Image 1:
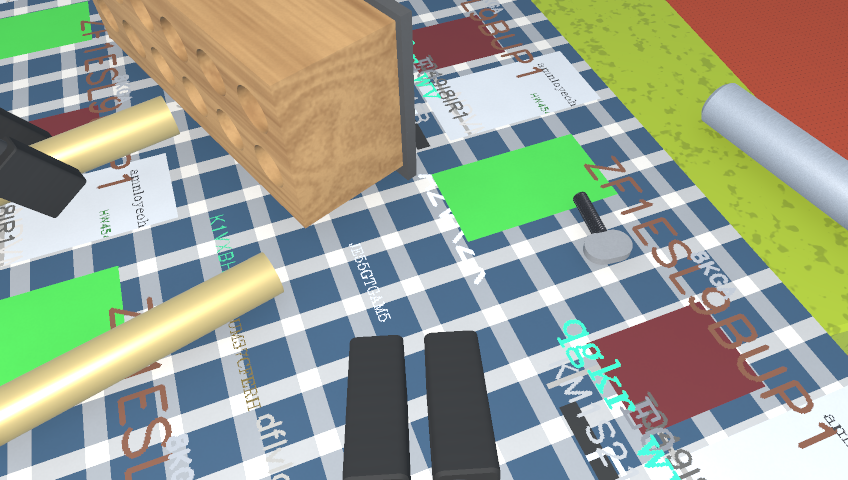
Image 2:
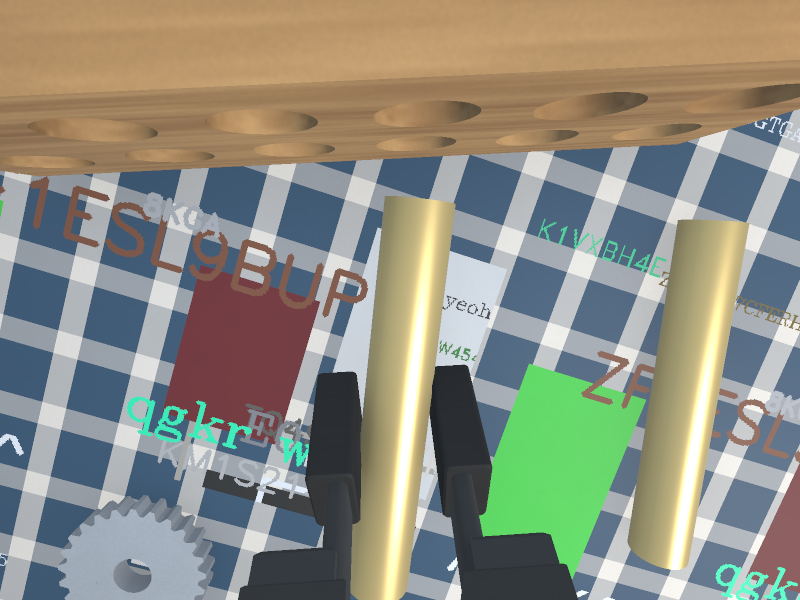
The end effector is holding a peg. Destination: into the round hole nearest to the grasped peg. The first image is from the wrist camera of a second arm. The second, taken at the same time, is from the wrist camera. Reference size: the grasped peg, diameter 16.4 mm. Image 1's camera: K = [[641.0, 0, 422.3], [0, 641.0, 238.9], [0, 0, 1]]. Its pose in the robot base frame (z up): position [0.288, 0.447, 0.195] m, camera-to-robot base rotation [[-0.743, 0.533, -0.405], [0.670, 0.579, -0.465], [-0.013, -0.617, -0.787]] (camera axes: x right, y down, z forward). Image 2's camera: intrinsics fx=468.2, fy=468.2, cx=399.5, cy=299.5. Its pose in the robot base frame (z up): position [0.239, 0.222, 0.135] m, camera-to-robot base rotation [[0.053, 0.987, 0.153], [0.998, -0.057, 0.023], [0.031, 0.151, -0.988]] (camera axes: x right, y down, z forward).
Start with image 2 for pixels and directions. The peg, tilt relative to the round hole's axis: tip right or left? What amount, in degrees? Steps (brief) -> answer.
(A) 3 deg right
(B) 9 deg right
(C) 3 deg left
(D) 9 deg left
Tip at [420, 200]
50 mm back along its center line: [396, 405]
If it were straight, that would be at [429, 407]
The difference has a component of 32.6 px left
At about 4.05 px/mm, that's 32.6 / 4.05 = 8.0 mm
Its tail end leans asin(8.0 / 50) = 9° that way, so its tip points right
Answer: B

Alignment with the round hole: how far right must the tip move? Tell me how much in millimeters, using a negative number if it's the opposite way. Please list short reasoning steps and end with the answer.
Tip at [420, 200], round hole at [416, 144]
Gap along the axis ≈ 12.1 mm
Pushed straight in, it lands at [417, 145]
Its miss has a component of 1.6 px right
Scale that way ≈ 4.47 px/mm
Offset = 1.6 / 4.47 = 0.4 mm
Answer: -0.4

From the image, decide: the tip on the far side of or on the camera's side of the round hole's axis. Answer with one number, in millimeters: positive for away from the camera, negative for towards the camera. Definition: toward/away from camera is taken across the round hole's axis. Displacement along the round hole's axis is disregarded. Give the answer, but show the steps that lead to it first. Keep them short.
Image 2: tip at [420, 200], round hole at [416, 144]
Image 1: tip at [170, 114], round hole at [195, 96]
Let g be the gap along the axis, d the offset away from image 2's camera, and s the offset to the right in image 2
s ≈ 0.3 mm
In image 2 it looks 12.3 mm out along the axis: 0.99 g + 0.16 d = 12.3
In image 1 it looks 1.9 mm across the axis (down is positive): 0.83 d + 0.55 s = 1.9
Solving: g = 12.1 mm, d = 2.1 mm
Answer: +2.1

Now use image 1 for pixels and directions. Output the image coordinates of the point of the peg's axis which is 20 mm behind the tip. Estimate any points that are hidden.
[121, 134]

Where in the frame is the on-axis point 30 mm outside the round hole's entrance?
[126, 131]

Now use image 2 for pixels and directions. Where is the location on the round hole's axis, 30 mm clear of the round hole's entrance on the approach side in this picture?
[422, 278]

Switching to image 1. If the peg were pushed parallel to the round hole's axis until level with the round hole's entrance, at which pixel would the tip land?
[197, 101]

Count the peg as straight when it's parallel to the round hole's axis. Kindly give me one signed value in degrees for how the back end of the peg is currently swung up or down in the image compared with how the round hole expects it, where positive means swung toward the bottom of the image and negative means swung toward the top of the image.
-5°

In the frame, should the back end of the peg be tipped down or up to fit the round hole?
down
